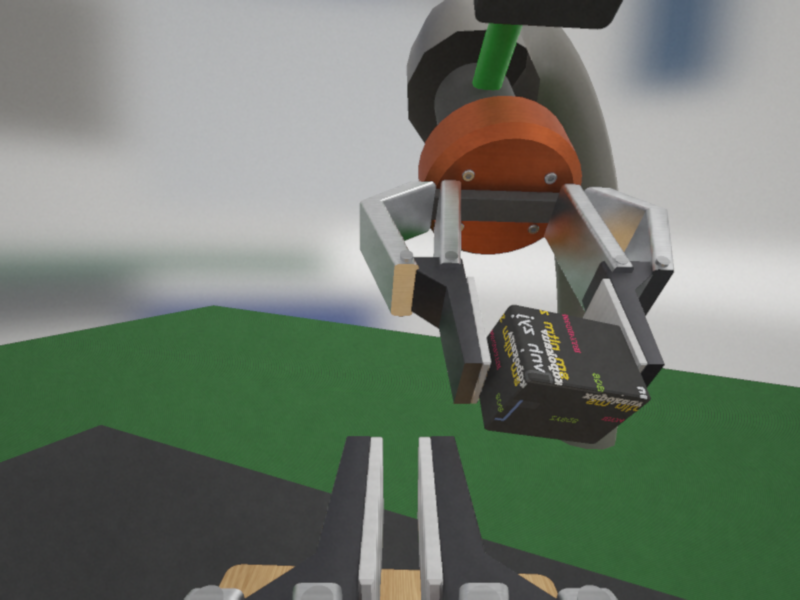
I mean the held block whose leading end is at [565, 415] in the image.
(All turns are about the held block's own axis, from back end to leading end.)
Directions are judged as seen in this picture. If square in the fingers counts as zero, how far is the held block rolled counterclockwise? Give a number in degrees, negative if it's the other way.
-14
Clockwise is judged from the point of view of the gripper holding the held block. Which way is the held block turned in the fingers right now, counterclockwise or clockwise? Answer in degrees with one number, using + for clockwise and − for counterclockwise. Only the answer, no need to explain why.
-14
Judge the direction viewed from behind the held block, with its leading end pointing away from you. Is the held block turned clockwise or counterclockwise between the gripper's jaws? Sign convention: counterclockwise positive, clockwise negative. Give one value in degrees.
14
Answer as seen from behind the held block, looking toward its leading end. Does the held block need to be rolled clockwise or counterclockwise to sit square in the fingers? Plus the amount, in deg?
14 degrees clockwise
